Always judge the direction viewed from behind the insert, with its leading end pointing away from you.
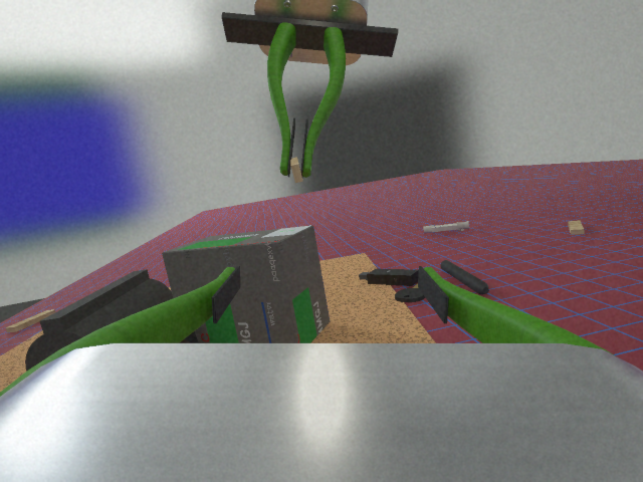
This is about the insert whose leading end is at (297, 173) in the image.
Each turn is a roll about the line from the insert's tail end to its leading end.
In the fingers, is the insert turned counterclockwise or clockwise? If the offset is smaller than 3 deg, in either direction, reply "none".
clockwise
